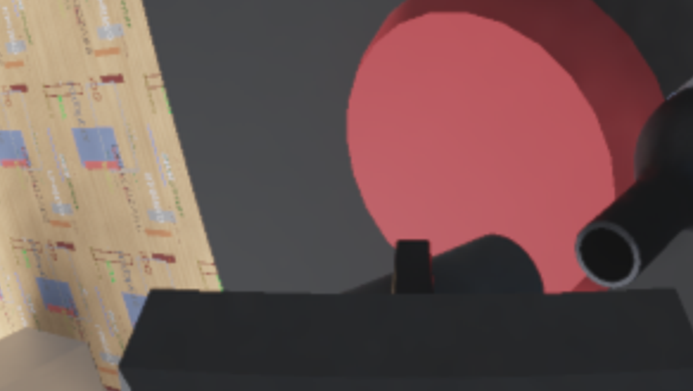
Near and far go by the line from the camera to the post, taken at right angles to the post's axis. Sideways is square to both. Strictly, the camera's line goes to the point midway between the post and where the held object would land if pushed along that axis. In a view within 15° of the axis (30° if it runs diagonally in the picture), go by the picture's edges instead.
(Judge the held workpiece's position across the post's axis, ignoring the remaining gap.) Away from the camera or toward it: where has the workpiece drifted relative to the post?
Away from it
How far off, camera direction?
11.2 mm too far from the camera.
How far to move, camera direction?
11.2 mm toward the camera.
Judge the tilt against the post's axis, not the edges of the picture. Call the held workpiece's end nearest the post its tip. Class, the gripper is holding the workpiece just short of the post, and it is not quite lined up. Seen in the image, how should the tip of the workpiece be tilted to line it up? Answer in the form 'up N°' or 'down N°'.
up 10°
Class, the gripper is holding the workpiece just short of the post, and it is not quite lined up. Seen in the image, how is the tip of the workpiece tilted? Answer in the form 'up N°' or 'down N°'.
down 10°
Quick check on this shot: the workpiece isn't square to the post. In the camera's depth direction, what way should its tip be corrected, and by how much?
Away from the camera, 3°
